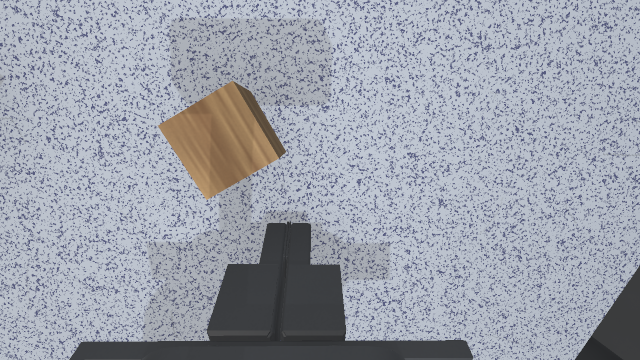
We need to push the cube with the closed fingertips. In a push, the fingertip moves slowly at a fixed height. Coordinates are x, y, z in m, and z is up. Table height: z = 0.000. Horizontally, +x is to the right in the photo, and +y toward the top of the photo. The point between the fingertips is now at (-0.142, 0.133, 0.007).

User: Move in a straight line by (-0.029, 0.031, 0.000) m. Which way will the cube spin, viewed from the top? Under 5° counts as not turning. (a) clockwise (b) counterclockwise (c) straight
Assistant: a

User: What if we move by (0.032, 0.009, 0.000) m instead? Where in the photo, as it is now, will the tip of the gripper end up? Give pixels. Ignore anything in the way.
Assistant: (359, 222)
